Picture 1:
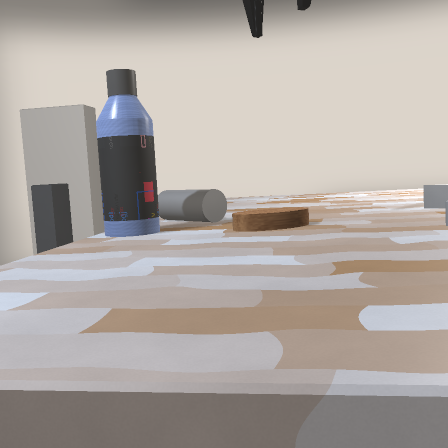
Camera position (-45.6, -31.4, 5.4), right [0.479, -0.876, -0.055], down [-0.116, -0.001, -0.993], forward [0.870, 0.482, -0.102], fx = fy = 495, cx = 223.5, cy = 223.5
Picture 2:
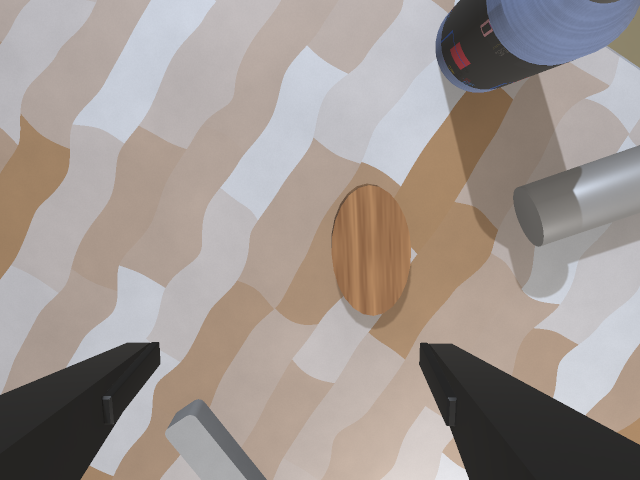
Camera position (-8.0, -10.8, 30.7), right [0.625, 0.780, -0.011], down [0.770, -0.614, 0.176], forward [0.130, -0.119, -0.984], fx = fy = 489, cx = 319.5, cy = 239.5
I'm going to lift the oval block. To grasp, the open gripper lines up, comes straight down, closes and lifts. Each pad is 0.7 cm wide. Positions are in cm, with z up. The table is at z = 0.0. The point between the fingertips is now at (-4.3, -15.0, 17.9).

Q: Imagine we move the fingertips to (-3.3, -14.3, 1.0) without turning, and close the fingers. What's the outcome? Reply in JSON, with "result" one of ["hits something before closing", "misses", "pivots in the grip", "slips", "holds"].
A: {"result": "hits something before closing"}

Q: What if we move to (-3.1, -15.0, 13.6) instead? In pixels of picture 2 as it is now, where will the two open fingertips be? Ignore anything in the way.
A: (222, 331) and (417, 331)

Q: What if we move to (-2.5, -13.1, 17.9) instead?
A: (253, 361) and (512, 362)
